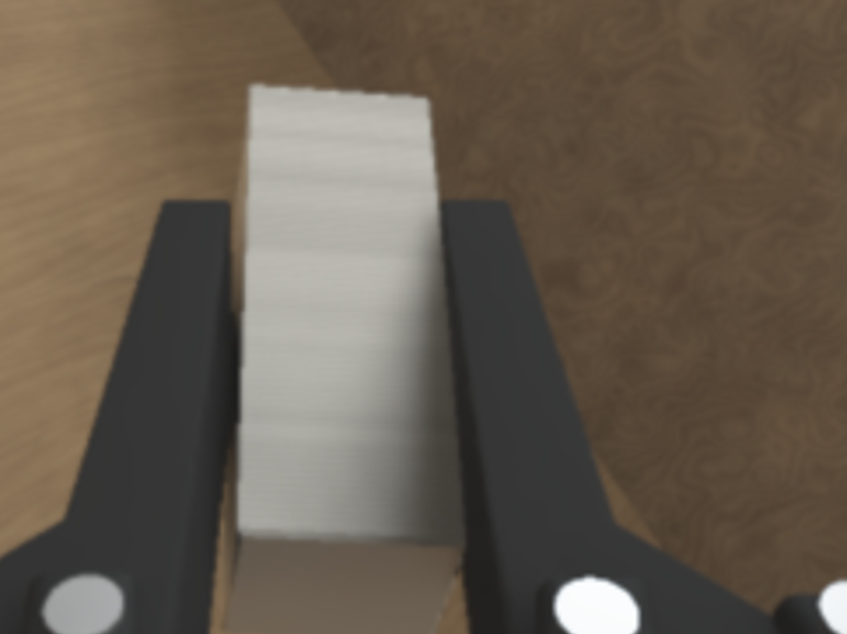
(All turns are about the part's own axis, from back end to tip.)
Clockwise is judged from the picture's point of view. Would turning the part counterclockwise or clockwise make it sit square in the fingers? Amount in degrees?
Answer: 7° counterclockwise
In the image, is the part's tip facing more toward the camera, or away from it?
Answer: Away
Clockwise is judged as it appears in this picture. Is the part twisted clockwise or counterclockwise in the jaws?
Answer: Clockwise
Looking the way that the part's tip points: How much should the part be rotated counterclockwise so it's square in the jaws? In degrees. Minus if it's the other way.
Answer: +7
